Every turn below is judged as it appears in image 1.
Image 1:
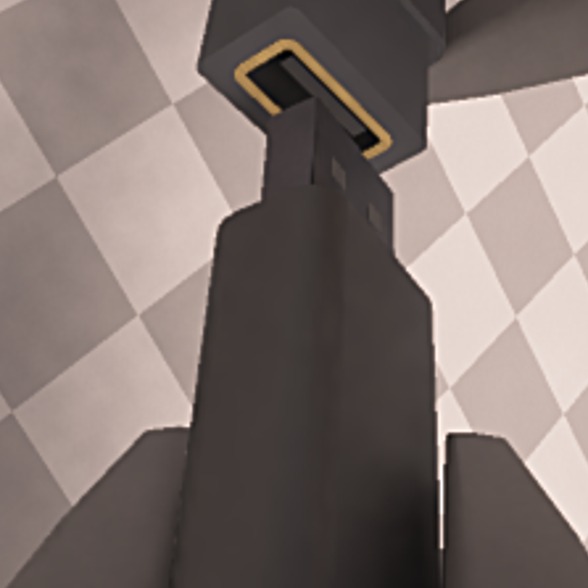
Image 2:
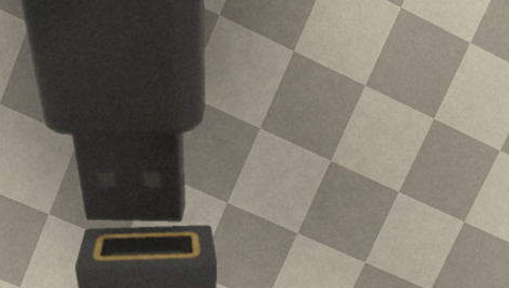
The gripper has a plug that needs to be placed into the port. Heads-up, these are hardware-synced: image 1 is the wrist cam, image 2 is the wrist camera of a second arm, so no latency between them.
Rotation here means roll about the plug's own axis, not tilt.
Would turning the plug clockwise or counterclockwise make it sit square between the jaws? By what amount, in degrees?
29° clockwise

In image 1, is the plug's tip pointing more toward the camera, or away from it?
away
